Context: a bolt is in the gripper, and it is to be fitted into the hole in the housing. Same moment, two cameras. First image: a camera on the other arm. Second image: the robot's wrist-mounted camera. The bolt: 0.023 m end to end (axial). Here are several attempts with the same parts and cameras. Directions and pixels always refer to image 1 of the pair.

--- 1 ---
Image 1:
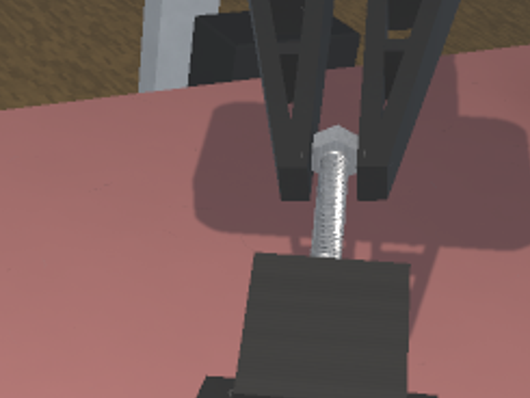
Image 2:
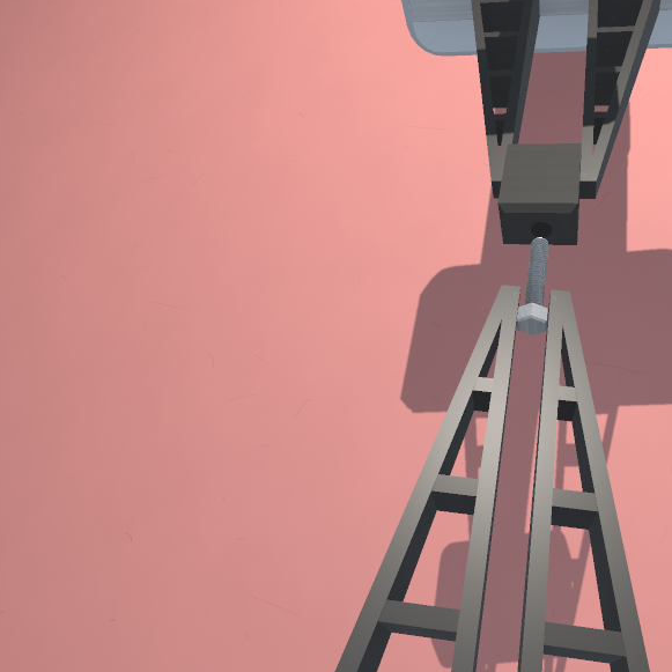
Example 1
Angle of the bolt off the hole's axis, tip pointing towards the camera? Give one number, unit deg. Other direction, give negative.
0
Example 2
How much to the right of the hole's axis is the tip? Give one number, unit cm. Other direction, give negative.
0.0
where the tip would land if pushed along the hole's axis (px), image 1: [323, 289]
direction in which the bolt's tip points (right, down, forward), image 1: [-0.11, 0.80, -0.59]

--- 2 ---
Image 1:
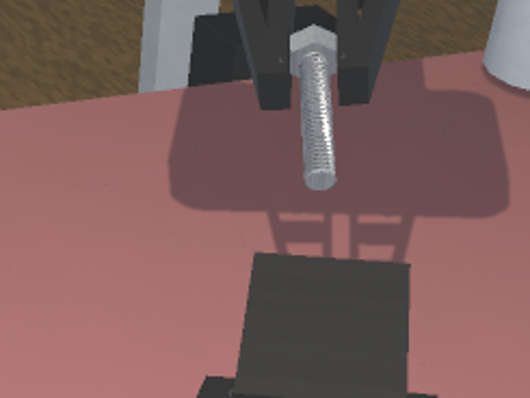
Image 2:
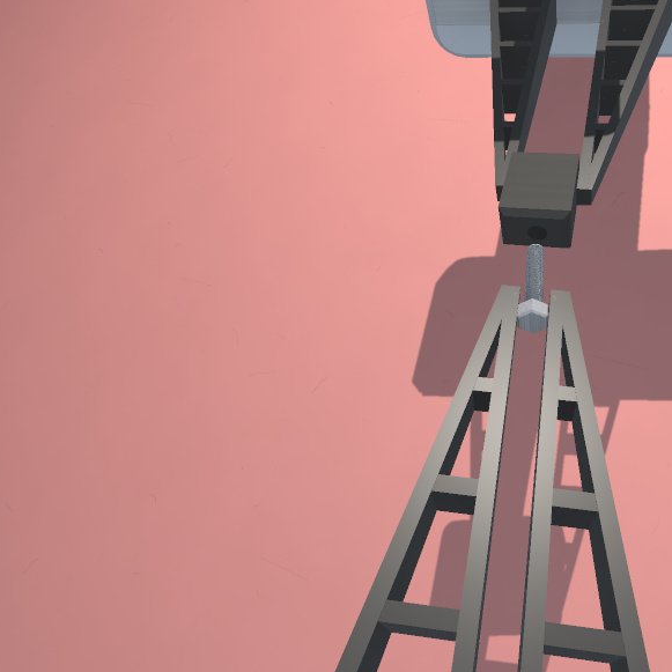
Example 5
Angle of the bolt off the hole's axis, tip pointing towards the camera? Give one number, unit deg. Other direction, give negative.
-9
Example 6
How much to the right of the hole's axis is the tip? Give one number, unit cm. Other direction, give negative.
-0.2
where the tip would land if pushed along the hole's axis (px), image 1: [313, 247]
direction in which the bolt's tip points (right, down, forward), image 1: [0.01, 0.89, -0.46]

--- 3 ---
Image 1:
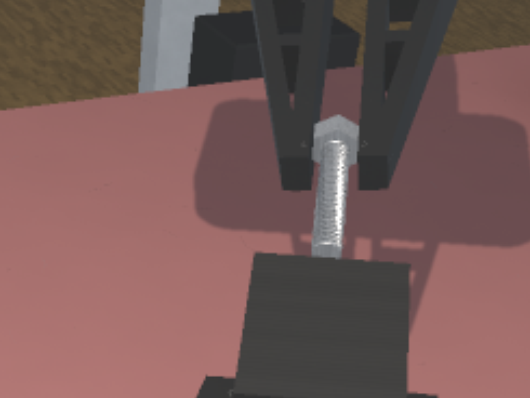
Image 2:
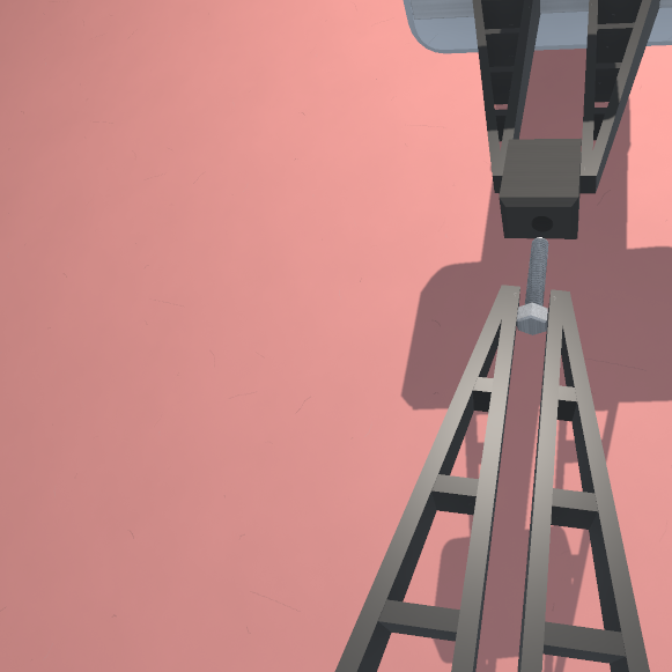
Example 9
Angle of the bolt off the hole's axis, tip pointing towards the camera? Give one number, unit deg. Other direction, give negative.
0
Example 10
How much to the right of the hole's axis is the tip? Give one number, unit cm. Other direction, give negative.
0.0
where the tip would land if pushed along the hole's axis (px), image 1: [323, 289]
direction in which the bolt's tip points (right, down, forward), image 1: [-0.12, 0.80, -0.59]

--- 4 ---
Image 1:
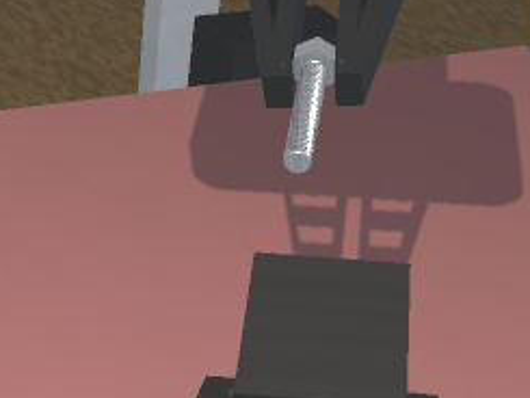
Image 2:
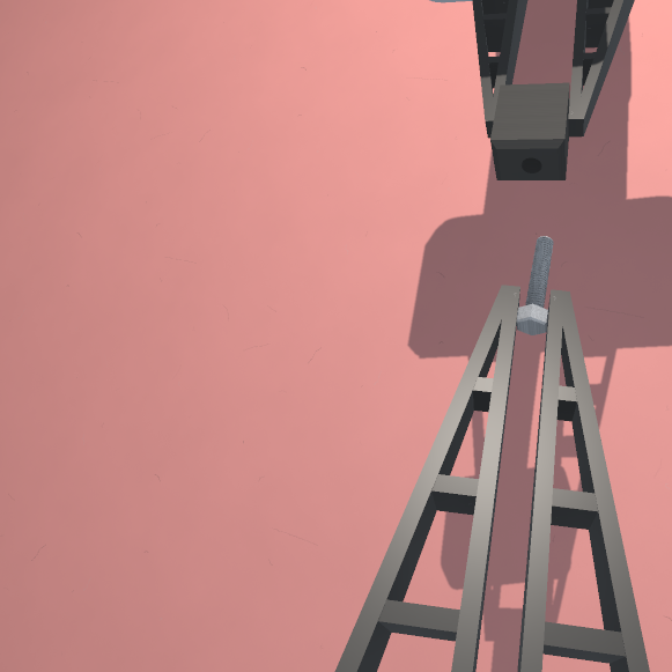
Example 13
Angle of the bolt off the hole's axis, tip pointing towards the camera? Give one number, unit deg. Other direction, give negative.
-2
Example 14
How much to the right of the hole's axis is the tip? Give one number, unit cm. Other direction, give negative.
-0.5
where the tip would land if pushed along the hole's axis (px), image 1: [281, 289]
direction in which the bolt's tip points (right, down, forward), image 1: [-0.16, 0.81, -0.56]
